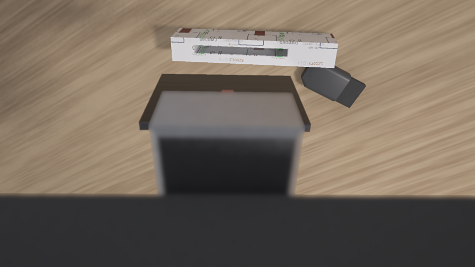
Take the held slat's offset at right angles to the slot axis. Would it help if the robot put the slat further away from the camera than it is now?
Yes

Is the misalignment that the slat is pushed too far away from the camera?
No

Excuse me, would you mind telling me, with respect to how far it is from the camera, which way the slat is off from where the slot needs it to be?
Too near the camera

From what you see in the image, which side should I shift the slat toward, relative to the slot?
The right

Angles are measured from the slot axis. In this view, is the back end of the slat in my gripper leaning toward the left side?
No

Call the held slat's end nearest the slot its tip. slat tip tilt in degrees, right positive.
-6

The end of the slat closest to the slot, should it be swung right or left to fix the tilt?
It should be swung right.
